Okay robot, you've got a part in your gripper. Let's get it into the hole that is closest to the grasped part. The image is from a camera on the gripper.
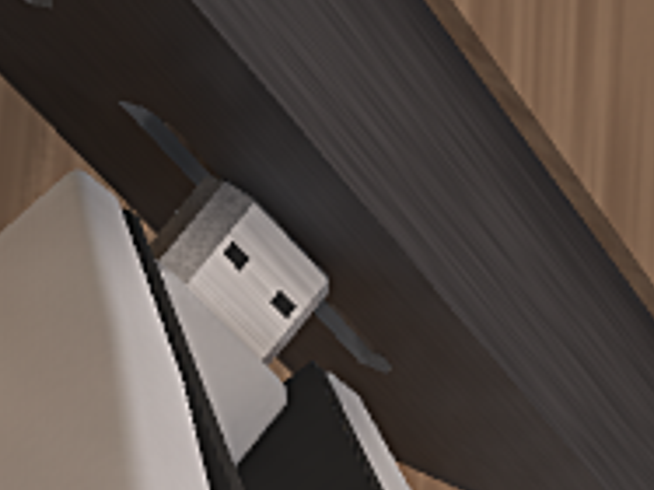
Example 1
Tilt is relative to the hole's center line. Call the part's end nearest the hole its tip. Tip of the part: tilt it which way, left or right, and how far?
5° to the left
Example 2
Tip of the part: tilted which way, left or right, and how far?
5° to the right
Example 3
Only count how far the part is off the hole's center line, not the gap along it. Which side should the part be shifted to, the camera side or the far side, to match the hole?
The camera side, 2.1 mm.
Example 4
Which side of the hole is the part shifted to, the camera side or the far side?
The far side, 2.1 mm.
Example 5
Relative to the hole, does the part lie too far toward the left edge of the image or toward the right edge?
It lies too far toward the right edge.
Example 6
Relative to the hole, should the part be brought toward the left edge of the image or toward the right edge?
It should be brought toward the left edge.
